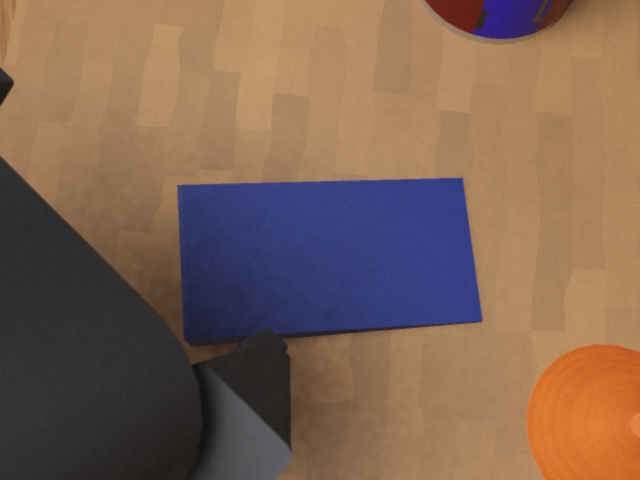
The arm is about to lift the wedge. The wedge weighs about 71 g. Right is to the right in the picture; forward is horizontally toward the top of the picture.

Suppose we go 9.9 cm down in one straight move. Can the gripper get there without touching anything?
Yes
